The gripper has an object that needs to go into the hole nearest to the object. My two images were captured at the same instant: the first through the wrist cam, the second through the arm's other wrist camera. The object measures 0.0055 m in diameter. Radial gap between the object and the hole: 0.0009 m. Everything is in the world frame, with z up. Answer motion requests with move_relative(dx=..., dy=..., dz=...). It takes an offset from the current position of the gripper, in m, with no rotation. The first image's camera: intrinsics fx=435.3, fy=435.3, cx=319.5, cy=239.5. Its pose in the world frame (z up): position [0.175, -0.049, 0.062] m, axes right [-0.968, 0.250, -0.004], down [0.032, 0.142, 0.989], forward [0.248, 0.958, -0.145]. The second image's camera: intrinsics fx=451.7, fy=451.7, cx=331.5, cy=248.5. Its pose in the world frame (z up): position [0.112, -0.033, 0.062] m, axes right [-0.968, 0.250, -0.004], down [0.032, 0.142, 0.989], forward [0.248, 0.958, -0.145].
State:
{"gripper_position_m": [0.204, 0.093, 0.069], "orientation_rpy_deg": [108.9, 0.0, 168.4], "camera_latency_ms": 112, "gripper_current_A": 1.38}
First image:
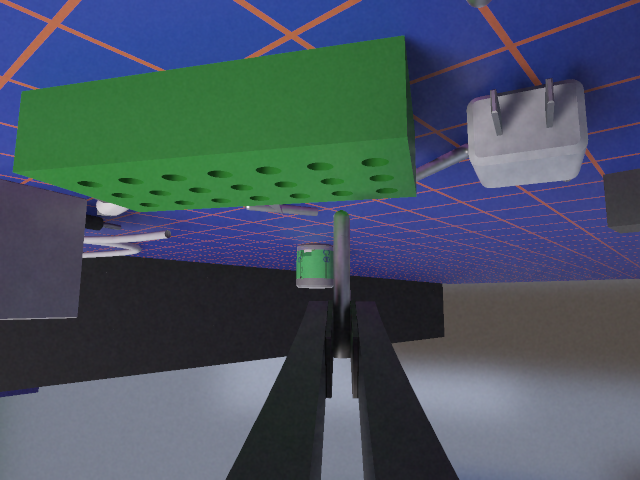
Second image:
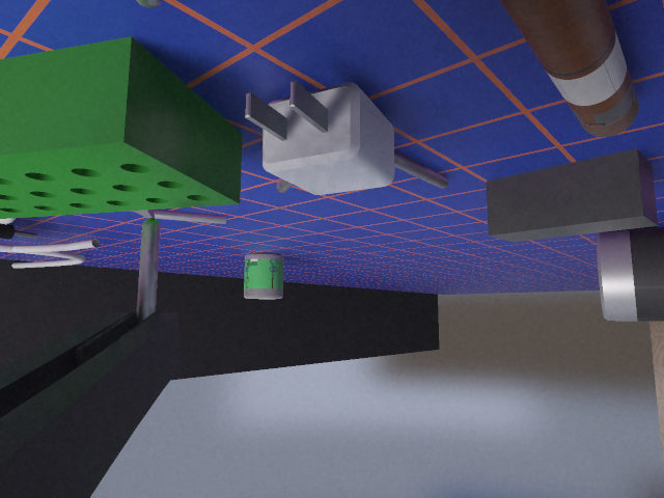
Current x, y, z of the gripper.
[0.204, 0.093, 0.069]
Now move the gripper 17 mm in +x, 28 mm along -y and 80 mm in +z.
move_relative(dx=0.017, dy=-0.028, dz=0.080)
